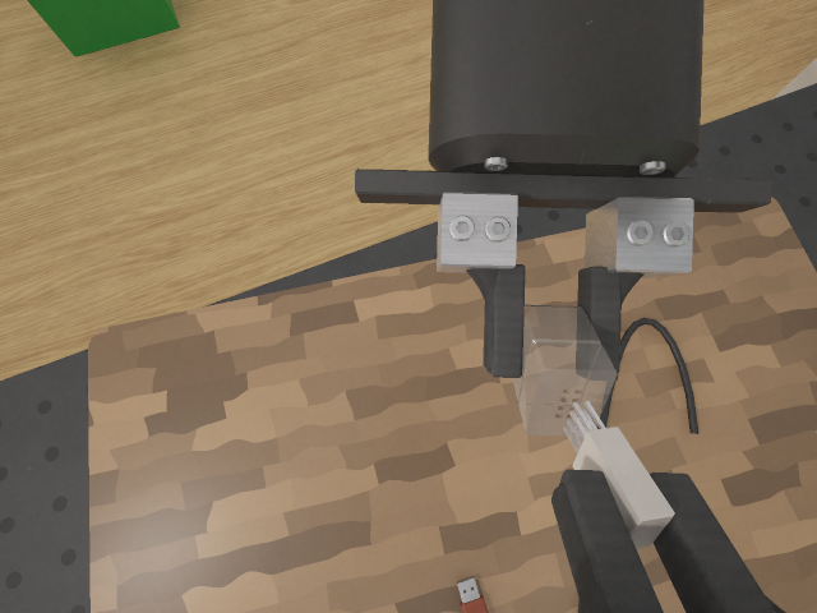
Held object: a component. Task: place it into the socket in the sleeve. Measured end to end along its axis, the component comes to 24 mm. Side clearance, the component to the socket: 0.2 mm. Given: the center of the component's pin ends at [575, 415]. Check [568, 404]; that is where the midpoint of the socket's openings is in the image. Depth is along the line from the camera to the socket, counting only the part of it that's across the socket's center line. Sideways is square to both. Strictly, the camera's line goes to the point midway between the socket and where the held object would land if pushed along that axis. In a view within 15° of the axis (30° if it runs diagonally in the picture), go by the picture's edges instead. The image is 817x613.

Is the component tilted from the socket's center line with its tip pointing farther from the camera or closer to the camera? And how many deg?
7° closer
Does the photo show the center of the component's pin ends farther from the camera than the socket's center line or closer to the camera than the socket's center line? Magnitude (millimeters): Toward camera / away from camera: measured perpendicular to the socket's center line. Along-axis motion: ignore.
1.4 mm closer
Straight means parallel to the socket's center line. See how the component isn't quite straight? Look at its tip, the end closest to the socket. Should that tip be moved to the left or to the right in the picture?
Right
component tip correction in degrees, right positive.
9
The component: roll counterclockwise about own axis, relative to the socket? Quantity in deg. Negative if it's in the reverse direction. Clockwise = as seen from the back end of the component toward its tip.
0
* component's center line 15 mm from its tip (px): [614, 482]
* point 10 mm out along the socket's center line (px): [582, 443]
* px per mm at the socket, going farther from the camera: 3.1
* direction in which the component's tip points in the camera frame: [-0.17, -0.60, 0.78]
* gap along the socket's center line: 4.3 mm
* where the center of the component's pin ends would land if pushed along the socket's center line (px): [570, 399]
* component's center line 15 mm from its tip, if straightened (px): [600, 481]
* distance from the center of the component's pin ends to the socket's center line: 1.5 mm
